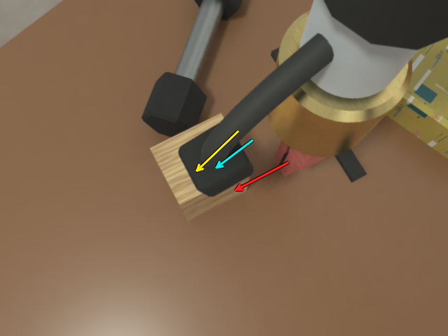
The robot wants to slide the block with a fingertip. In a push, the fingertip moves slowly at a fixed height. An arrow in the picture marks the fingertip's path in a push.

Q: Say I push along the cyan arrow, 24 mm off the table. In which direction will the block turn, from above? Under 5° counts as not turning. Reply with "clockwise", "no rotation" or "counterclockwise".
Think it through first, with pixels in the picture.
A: The push goes from (252, 140) to (216, 167).
In the picture, it goes mostly left.
The center of mass is at (203, 172).
The push's line passes through the center of mass.
Pushing left, through the center of mass, slides it with almost no turn.
Answer: no rotation
